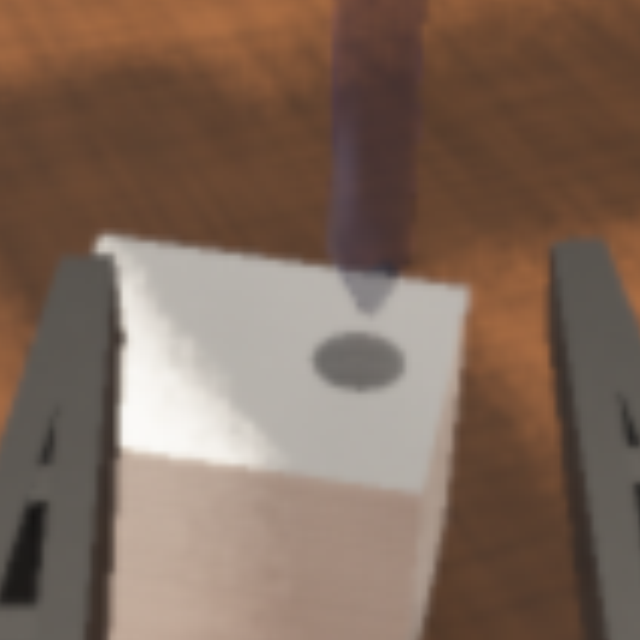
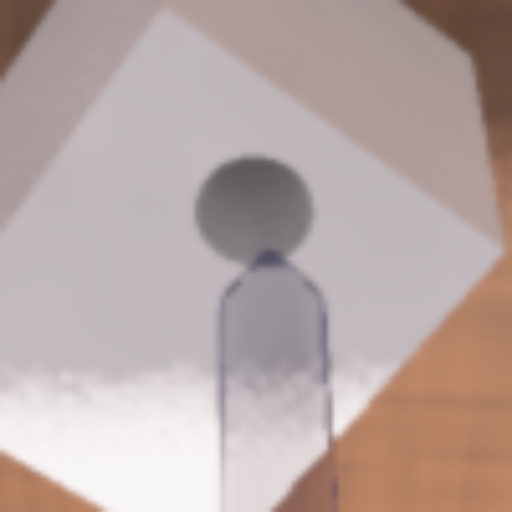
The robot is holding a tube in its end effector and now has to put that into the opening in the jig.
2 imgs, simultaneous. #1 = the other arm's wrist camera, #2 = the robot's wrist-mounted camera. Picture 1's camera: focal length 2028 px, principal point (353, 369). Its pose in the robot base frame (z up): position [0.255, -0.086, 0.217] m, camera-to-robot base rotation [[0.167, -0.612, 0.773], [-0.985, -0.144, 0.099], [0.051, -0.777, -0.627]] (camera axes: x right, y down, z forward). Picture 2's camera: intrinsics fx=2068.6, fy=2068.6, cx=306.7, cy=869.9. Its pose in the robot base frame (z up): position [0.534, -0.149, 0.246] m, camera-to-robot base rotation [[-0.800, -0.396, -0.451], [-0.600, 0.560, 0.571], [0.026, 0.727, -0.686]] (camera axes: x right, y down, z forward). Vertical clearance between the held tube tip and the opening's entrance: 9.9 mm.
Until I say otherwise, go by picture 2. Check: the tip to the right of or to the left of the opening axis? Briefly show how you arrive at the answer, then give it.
Tip at (270, 261), opening at (254, 212)
Gap along the axis ≈ 9.9 mm
Pushed straight in, it lands at (269, 211)
Its miss has a component of 15.2 px to the right
Scale that way ≈ 9.49 px/mm
Offset = 15.2 / 9.49 = 1.6 mm
Final answer: right
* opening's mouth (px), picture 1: (358, 361)
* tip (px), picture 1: (368, 309)
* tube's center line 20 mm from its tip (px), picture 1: (373, 183)
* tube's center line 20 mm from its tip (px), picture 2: (274, 377)
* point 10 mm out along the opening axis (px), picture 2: (255, 262)
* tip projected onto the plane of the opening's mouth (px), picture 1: (364, 368)
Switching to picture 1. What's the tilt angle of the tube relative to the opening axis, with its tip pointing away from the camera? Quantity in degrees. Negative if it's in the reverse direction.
1
